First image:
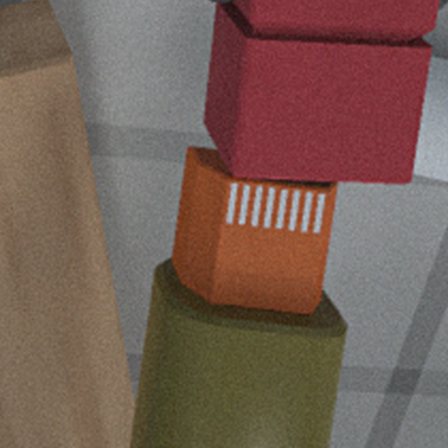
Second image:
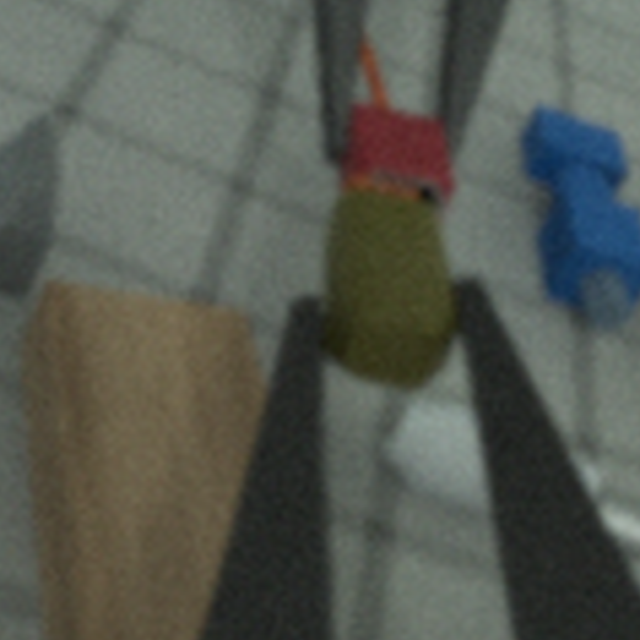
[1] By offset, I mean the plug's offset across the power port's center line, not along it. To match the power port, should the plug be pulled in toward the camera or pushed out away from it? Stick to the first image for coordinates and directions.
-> Pushed out
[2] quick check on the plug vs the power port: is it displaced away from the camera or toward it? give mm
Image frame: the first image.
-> toward the camera, 1.3 mm
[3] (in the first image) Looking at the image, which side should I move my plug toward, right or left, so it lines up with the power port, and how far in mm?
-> Right, 2.9 mm
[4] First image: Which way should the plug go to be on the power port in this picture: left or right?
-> right
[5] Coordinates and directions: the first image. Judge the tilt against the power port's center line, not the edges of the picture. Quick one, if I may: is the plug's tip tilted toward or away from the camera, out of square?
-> Away
